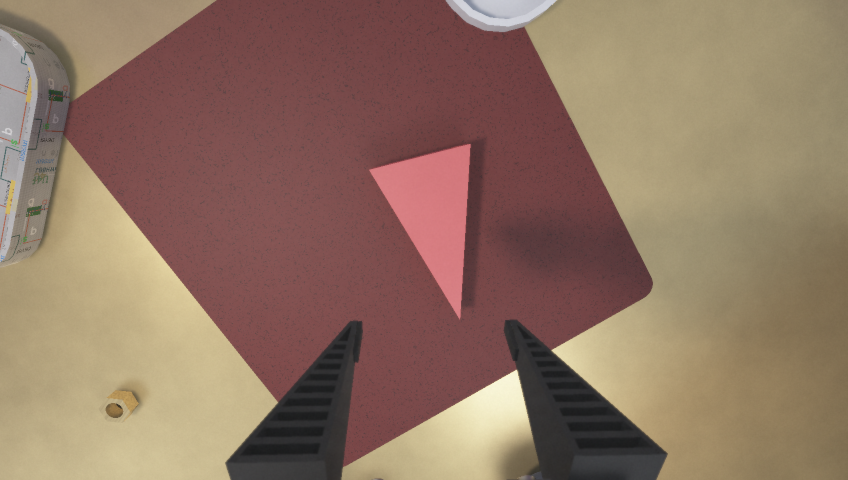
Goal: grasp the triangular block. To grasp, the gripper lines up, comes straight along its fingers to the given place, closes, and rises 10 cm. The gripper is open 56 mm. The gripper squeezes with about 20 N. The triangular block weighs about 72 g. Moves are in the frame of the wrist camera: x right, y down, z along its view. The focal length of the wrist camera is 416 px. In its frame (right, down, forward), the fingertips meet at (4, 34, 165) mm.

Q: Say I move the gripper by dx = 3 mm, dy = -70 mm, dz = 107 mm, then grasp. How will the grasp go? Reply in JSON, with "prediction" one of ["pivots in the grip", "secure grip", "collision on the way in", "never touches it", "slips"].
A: {"prediction": "collision on the way in"}

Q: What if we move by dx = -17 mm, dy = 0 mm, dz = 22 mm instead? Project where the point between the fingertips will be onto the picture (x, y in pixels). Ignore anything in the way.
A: (395, 315)

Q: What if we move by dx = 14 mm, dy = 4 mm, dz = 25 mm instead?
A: (464, 323)

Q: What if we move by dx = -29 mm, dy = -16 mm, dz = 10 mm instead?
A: (364, 282)

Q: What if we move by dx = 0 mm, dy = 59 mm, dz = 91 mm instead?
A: (430, 391)

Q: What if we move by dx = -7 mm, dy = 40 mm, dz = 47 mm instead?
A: (417, 385)

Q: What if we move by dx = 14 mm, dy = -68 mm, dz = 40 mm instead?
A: (460, 170)

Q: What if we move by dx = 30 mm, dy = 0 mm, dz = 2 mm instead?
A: (507, 324)

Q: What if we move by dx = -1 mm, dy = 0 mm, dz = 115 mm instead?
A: (428, 290)
